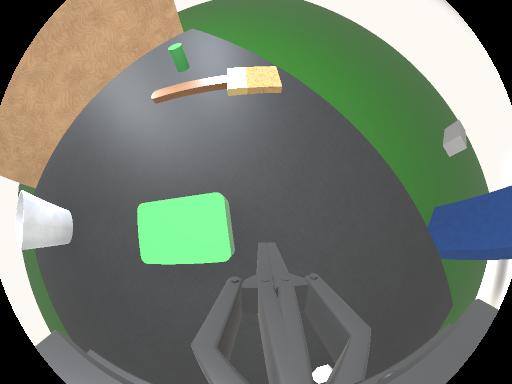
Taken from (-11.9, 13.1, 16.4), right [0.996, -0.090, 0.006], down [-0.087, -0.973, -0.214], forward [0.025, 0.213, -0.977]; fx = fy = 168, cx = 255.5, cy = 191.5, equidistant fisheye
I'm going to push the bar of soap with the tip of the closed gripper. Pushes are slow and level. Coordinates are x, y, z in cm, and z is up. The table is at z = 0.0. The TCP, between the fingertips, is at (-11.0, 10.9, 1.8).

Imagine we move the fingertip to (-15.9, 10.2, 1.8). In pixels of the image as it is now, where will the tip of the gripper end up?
(211, 263)

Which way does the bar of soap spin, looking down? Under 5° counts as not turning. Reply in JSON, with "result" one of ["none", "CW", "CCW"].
{"result": "CW"}
